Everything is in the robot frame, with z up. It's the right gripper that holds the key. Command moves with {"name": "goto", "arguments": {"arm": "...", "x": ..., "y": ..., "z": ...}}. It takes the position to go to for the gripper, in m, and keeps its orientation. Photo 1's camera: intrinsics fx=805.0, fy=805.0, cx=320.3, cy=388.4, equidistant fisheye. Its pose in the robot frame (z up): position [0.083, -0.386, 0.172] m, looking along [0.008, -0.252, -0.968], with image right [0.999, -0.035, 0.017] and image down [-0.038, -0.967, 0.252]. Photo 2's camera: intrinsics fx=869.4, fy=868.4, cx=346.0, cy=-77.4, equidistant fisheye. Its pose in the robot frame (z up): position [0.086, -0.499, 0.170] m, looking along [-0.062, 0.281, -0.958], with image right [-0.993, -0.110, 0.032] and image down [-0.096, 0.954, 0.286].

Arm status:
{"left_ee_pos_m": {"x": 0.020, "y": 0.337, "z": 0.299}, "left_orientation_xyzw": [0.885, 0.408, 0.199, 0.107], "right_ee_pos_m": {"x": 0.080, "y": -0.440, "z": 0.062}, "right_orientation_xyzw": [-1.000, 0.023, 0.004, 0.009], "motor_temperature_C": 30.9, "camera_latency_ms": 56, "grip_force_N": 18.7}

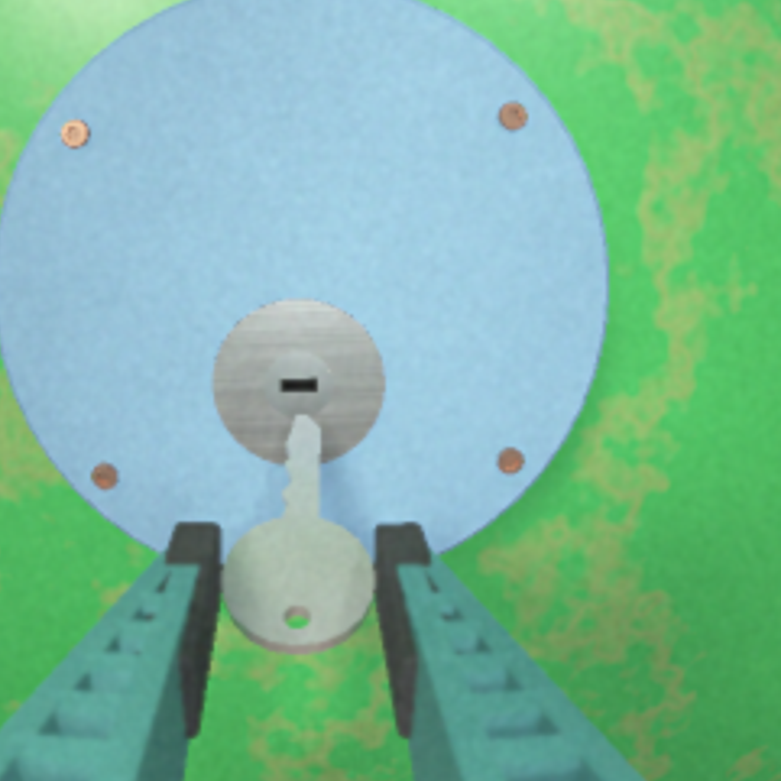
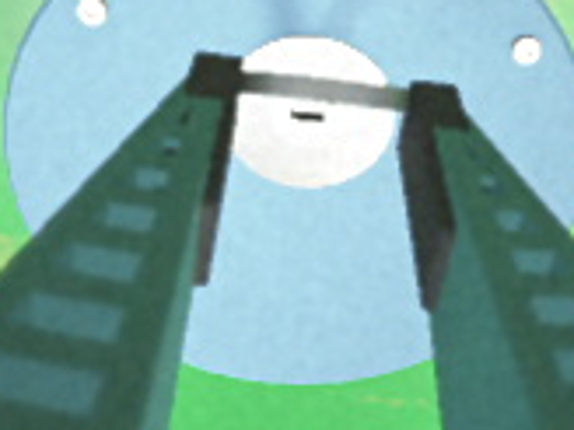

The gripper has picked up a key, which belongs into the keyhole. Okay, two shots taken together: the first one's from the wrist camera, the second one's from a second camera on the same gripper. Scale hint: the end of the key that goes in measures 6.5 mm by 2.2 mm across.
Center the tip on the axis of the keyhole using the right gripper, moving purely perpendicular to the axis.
{"name": "goto", "arguments": {"arm": "right", "x": 0.080, "y": -0.435, "z": 0.062}}
